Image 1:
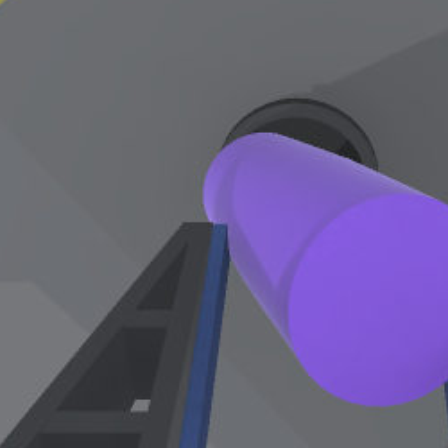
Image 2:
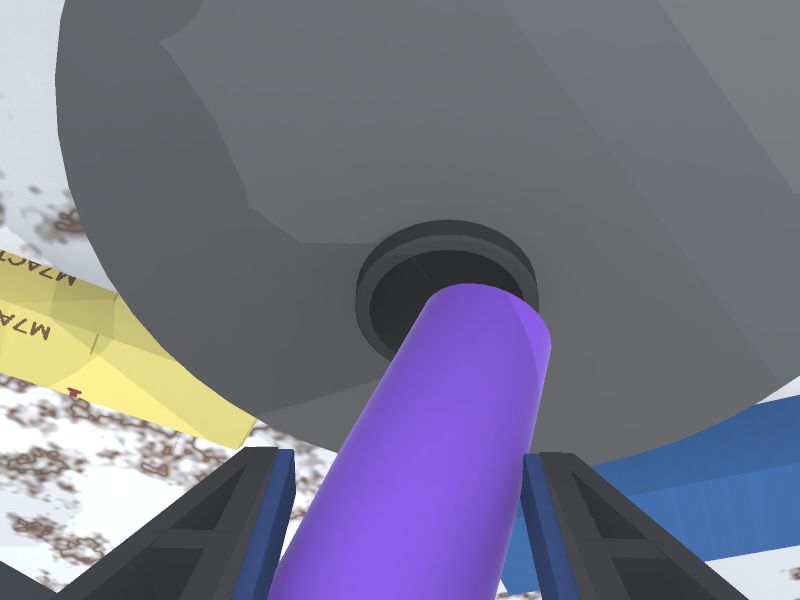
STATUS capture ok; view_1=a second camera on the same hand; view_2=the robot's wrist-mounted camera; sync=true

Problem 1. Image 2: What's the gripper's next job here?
Swing the held object's back end 19 degrees to the right and 2 degrees nearer to the camera, pivoting on its tip. Move the held object 4.2 mm to the left and 0.7 mm nearer to the camera. Then guide it straight in.
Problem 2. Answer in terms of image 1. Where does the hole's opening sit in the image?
(296, 184)
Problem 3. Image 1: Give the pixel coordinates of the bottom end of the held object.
(262, 191)
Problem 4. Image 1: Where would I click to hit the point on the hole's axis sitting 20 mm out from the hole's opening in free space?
(290, 237)
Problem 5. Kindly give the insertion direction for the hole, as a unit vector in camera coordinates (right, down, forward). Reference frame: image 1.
[0.00, -0.27, 0.96]
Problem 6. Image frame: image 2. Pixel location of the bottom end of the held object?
(484, 334)
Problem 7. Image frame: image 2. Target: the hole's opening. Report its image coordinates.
(446, 312)
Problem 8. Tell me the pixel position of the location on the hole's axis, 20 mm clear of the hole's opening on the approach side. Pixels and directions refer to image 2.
(451, 445)
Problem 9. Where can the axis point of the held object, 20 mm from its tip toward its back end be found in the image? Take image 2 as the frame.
(429, 475)
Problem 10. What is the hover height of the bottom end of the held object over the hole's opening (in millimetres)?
3.6
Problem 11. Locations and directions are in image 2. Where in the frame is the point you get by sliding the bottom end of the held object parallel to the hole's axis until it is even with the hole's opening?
(482, 314)
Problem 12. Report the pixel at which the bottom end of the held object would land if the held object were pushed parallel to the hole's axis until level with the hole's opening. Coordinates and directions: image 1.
(264, 183)
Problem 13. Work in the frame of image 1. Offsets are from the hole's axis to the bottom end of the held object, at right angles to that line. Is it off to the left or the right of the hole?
left
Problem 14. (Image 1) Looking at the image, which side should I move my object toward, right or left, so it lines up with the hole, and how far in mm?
Right, 4.3 mm
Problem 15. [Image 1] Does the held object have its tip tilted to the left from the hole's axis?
yes
